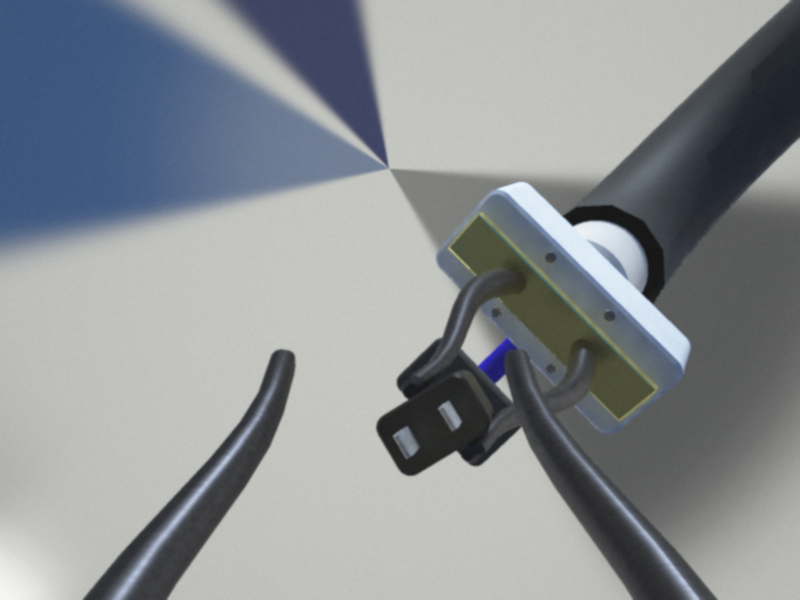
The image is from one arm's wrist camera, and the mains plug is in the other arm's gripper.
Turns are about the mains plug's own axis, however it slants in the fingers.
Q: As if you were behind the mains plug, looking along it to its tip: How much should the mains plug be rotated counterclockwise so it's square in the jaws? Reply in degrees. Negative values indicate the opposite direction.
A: -12

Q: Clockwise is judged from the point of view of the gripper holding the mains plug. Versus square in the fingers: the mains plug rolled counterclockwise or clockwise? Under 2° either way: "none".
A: Counterclockwise
